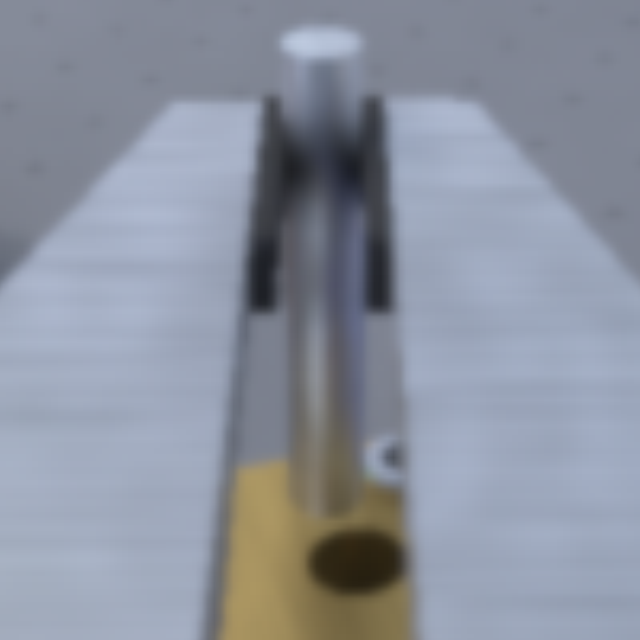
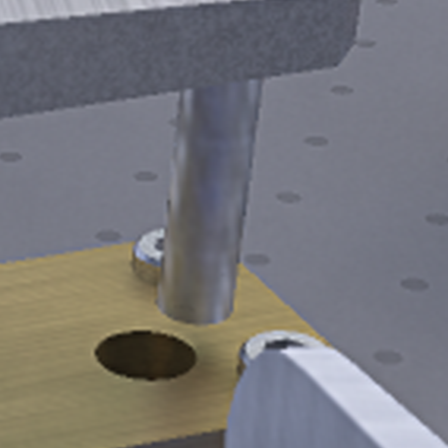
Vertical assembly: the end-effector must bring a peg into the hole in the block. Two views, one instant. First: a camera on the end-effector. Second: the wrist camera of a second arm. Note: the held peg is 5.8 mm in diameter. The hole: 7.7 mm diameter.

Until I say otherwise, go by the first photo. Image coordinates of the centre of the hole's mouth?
[358, 561]

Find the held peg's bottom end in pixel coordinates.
[326, 495]

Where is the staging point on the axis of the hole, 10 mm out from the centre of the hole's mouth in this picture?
[352, 447]

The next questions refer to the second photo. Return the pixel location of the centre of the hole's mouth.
[145, 355]

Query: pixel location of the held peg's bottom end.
[194, 305]

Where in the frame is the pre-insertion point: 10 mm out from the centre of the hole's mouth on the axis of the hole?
[153, 238]

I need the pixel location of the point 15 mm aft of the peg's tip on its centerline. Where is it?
[215, 130]

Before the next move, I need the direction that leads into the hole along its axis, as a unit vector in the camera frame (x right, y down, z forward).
[0.05, 0.88, 0.46]

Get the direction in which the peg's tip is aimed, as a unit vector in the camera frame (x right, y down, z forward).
[0.02, 0.87, 0.50]

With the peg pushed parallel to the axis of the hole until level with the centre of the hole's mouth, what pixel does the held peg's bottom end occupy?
[192, 338]

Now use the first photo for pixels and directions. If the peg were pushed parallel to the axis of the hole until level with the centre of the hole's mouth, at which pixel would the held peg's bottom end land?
[328, 527]

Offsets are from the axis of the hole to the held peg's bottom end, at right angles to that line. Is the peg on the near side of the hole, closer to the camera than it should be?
No

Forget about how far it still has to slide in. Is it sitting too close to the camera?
No

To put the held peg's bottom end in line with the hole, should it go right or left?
right

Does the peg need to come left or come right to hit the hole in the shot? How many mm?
Right, 2.1 mm

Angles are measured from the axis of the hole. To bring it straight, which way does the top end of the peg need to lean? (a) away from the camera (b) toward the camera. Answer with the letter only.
b

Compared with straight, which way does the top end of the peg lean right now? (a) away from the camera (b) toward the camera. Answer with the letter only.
a

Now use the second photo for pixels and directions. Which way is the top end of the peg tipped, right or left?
It's tipped right.

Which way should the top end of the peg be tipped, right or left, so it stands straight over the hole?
It should be tipped left.
